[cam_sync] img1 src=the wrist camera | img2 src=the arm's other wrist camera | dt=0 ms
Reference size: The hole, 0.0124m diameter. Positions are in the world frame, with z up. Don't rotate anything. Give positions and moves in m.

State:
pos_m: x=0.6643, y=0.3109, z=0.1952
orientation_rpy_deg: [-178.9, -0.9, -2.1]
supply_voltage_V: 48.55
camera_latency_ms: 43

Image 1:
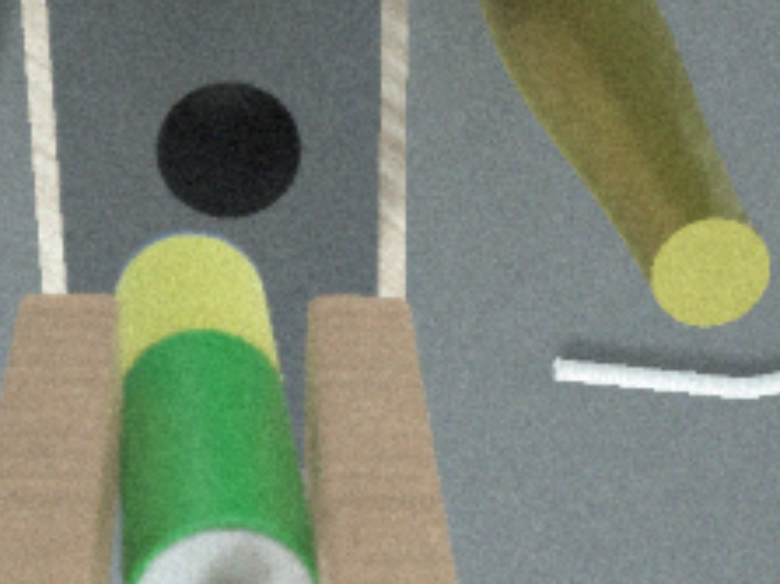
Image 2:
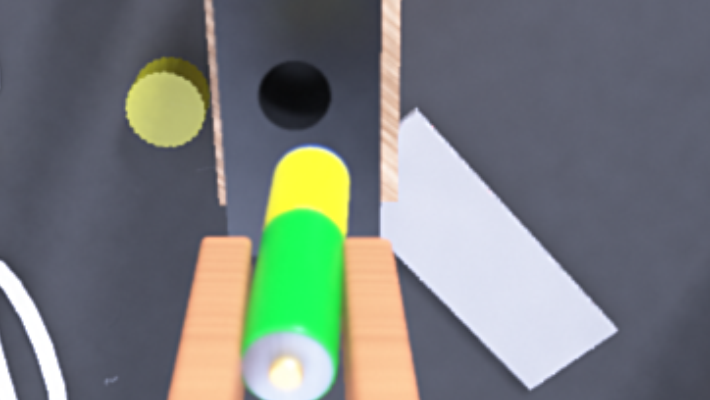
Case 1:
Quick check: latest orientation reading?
[-178.9, -0.9, -2.1]
